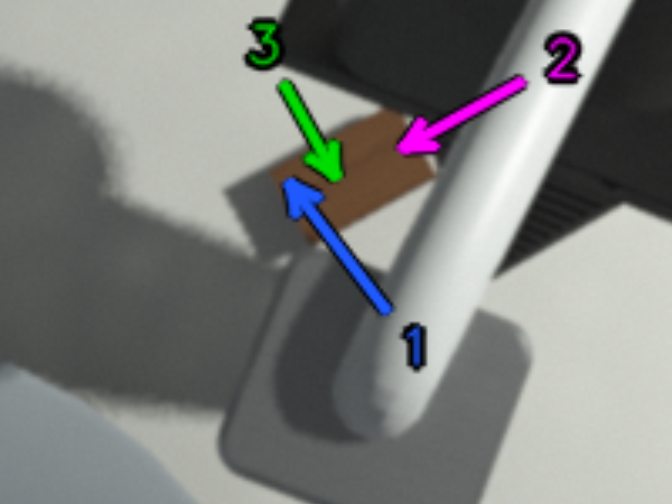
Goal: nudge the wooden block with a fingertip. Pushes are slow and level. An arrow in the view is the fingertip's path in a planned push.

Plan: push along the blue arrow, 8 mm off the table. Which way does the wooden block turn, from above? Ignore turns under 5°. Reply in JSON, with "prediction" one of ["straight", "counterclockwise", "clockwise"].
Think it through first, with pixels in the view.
The push goes from (385, 309) to (290, 184).
In the view, it goes mostly up.
The center of mass is at (353, 175).
The push's line passes left of the center of mass.
Pushing up, left of the center of mass, turns it clockwise.
Answer: {"prediction": "clockwise"}
